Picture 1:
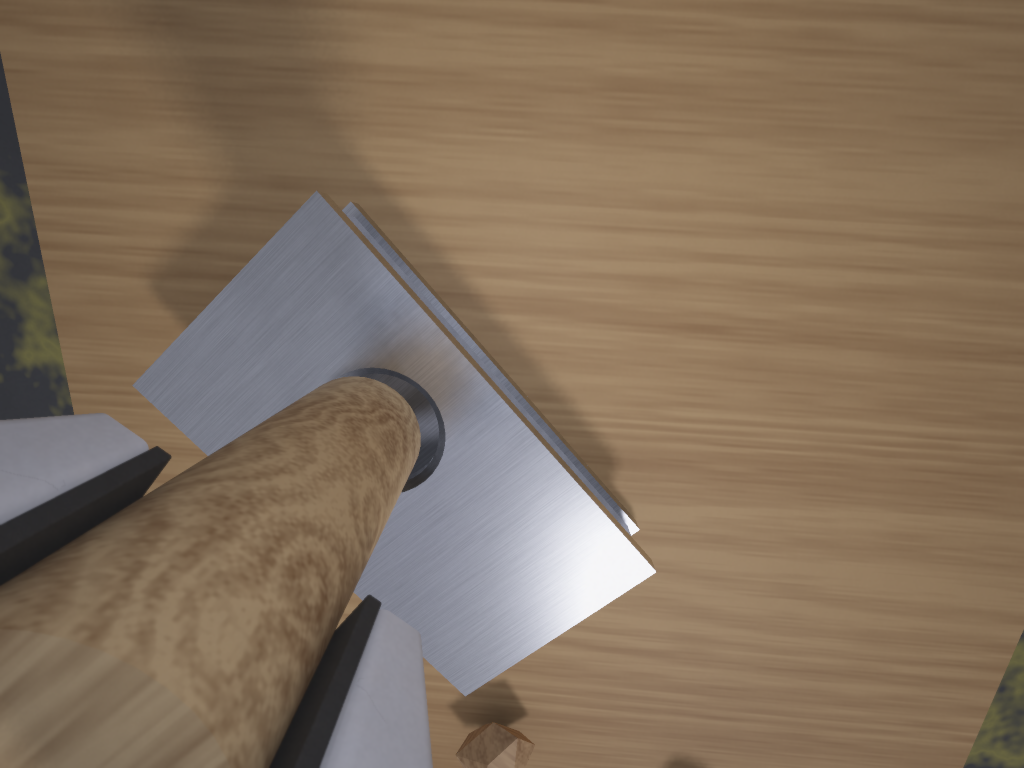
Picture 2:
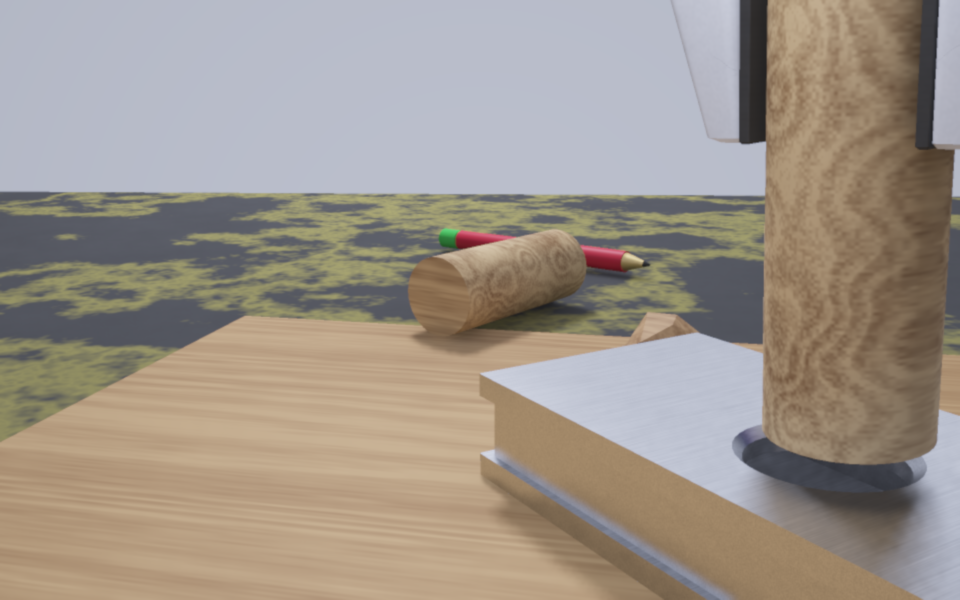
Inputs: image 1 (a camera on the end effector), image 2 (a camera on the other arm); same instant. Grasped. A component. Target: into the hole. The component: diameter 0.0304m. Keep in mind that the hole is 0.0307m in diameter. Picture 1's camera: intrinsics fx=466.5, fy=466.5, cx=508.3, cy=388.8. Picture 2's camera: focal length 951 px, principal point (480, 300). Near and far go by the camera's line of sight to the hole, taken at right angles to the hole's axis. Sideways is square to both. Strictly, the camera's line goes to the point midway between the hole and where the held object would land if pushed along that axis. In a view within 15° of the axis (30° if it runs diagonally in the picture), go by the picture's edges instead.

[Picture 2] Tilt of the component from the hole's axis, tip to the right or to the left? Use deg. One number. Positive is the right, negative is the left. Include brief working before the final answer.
Tip at (846, 430)
50 mm back along its center line: (856, 161)
If it were straight, that would be at (870, 160)
The difference has a component of 13.5 px to the left
At about 6.18 px/mm, that's 13.5 / 6.18 = 2.2 mm
Its tail end leans asin(2.2 / 50) = 3° that way, so its tip points to the right
=> +3
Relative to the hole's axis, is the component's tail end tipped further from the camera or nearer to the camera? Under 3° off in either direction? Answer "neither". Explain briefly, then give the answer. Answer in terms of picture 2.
If it were straight, the component would be seen about 70° from end-on
It's seen about 69° from end-on
Its tail end leans 70 - 69 = 1° nearer to the camera, so its tip points further from the camera
=> neither
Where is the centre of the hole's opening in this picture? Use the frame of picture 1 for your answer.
(378, 433)
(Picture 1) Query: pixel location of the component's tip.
(358, 436)
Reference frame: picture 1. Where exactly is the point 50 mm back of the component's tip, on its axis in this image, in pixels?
(248, 560)
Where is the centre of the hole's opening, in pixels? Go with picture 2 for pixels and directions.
(826, 453)
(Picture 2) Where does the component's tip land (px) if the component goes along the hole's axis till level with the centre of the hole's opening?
(844, 456)
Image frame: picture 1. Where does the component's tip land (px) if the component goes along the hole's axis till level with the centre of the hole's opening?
(365, 429)
